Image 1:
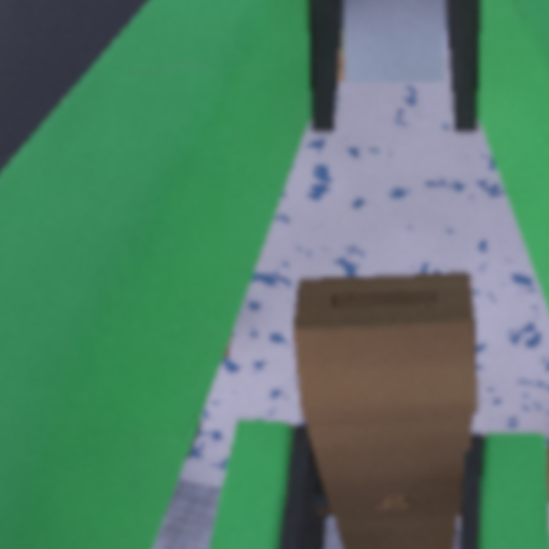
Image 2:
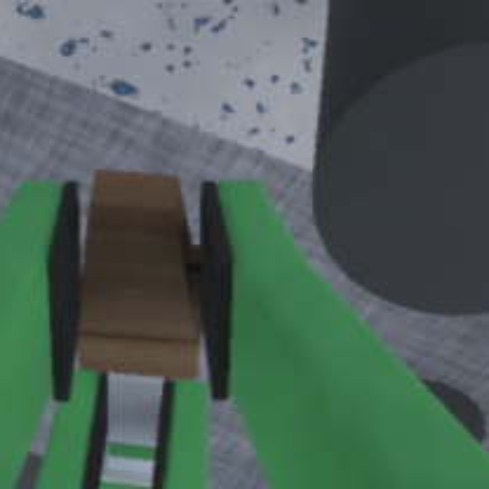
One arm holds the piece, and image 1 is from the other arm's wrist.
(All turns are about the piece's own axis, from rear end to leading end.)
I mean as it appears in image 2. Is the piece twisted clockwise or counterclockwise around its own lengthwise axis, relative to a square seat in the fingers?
clockwise
